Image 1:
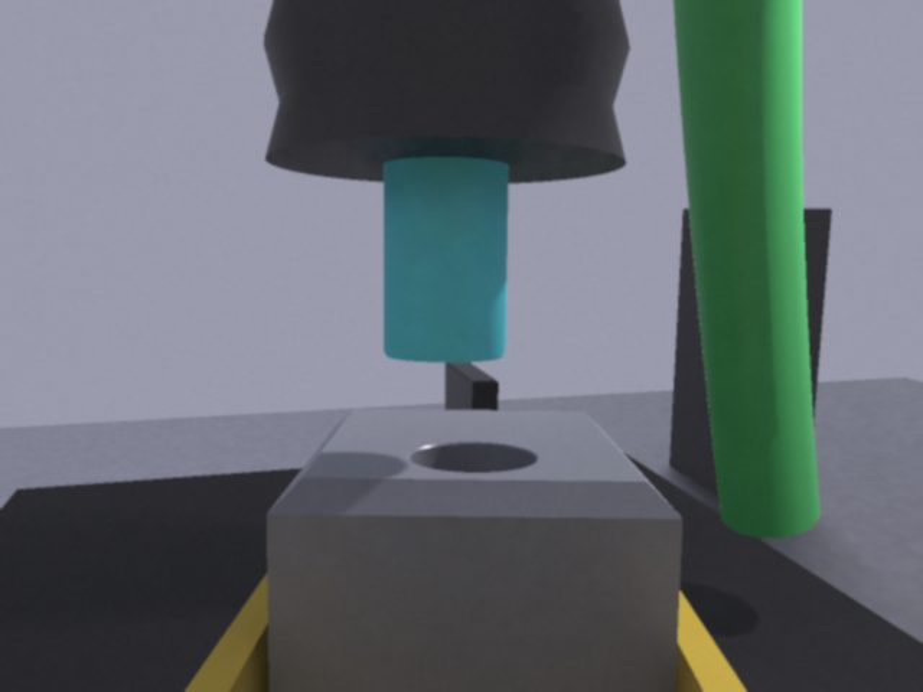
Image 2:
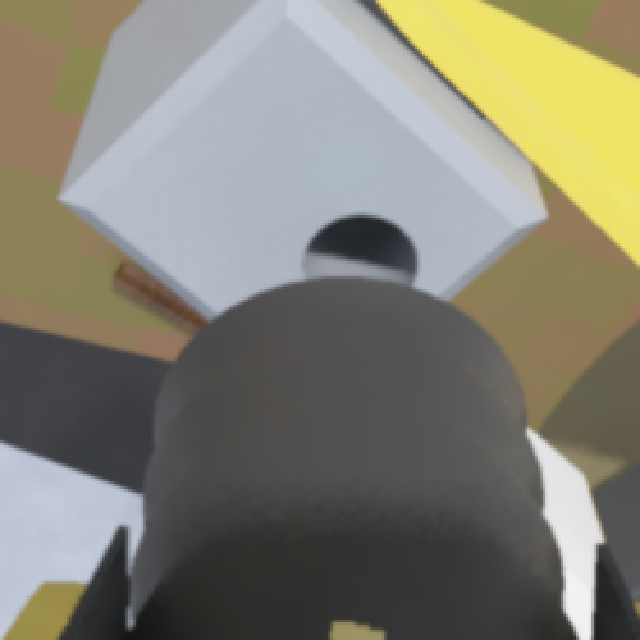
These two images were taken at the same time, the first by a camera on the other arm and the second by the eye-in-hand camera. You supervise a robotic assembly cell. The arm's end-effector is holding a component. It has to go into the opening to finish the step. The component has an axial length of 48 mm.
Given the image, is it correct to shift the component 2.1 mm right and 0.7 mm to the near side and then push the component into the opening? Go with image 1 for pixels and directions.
Yes. It's already straight, so go ahead.
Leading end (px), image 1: (444, 355)
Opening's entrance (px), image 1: (472, 456)
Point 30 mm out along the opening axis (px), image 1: (478, 25)
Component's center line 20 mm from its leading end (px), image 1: (447, 70)
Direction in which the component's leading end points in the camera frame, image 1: [-0.01, 0.99, 0.10]
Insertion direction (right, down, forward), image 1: [-0.01, 0.99, 0.10]
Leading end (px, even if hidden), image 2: (336, 326)
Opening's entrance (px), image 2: (360, 266)
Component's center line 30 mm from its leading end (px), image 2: (348, 618)
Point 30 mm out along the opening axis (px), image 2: (378, 518)
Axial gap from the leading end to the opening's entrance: 7.2 mm
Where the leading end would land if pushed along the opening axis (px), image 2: (334, 277)
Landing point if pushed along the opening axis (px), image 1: (443, 453)
